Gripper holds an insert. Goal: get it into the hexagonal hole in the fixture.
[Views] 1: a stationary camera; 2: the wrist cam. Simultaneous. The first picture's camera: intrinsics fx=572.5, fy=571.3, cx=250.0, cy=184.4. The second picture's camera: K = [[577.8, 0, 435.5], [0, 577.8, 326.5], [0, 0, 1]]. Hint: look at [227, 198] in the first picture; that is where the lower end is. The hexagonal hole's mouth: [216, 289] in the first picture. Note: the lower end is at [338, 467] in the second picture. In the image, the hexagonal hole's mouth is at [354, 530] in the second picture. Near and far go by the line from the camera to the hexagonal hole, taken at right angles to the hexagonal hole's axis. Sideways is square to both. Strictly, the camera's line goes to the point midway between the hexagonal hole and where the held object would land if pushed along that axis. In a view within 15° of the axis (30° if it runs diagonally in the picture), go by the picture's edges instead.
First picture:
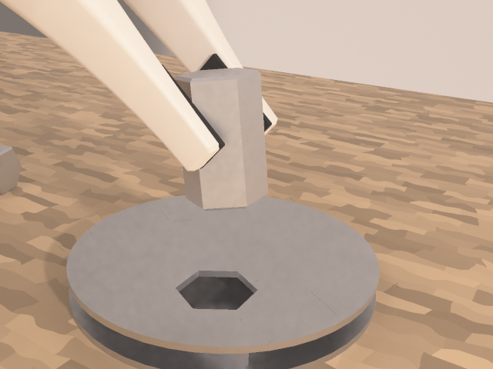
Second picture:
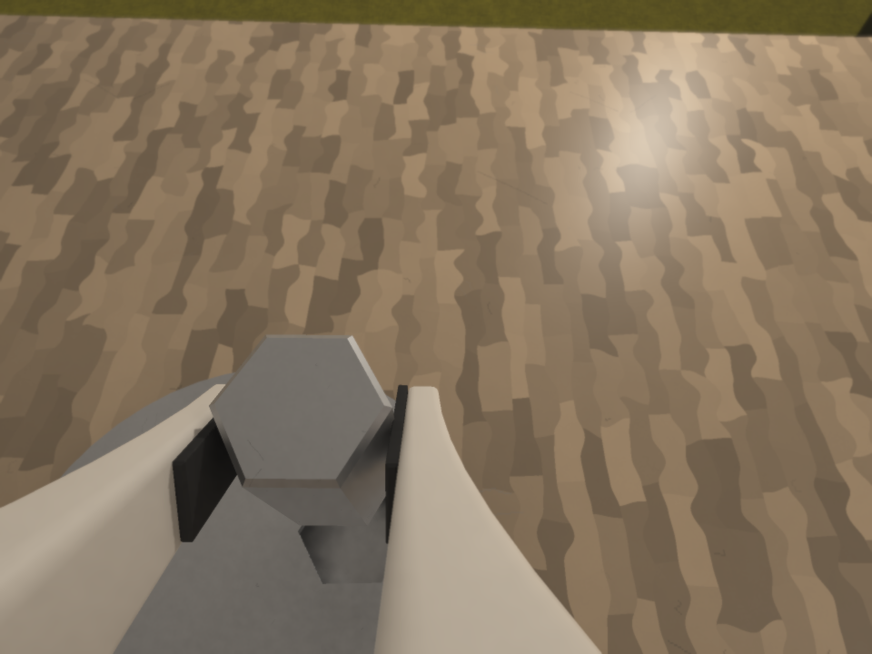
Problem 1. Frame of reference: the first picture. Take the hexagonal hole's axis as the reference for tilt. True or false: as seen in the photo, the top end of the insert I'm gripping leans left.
True

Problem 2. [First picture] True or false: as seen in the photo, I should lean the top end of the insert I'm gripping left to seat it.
False

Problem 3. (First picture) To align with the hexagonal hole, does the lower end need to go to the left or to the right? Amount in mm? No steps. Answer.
left, 3.7 mm

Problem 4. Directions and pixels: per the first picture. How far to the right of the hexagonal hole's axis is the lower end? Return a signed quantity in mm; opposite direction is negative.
3.7

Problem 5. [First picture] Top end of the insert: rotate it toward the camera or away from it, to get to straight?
Toward

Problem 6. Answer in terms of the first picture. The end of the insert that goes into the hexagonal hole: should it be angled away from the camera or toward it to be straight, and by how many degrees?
Away from the camera, 4°

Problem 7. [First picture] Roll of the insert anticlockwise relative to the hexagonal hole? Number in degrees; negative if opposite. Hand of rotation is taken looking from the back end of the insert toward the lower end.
-2

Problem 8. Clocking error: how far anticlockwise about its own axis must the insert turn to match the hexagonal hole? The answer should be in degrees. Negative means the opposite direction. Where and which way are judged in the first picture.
2

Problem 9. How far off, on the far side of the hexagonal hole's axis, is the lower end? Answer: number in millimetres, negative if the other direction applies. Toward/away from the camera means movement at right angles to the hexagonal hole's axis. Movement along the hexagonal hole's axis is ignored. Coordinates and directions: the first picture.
-2.4
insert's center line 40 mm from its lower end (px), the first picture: [218, 96]
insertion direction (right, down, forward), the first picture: [-0.04, 0.93, 0.37]
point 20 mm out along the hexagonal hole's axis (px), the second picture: [347, 511]
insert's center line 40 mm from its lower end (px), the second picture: [308, 419]
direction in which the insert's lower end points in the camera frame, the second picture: [-0.01, 0.44, 0.90]
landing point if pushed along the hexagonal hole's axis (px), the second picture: [355, 515]
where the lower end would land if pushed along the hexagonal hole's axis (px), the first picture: [225, 292]

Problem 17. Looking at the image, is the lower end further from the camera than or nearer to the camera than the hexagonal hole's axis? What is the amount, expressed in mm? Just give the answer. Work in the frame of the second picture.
further, 4.0 mm

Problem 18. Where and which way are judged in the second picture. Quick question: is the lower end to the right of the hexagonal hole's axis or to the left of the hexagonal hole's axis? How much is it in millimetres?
right, 1.9 mm

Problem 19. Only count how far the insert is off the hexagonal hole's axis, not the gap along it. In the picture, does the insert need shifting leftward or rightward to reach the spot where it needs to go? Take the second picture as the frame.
It needs shifting leftward.
